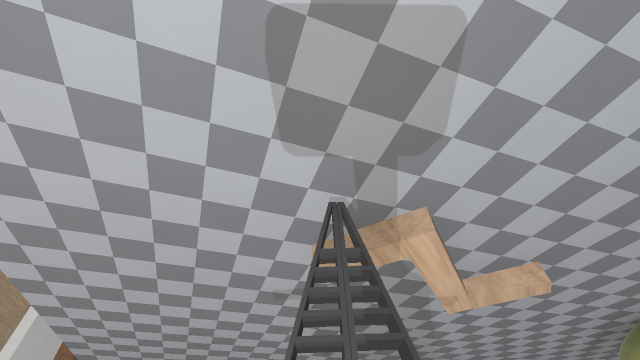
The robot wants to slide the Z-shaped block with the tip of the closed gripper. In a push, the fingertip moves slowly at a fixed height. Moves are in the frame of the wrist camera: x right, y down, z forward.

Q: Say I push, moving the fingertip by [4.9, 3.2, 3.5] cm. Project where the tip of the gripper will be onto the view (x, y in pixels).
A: [414, 255]

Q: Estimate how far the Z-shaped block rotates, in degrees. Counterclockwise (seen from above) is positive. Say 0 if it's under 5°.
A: 0

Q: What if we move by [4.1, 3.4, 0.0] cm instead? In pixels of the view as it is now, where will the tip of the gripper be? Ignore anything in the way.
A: [422, 279]

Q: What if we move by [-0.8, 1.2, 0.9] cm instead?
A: [319, 229]
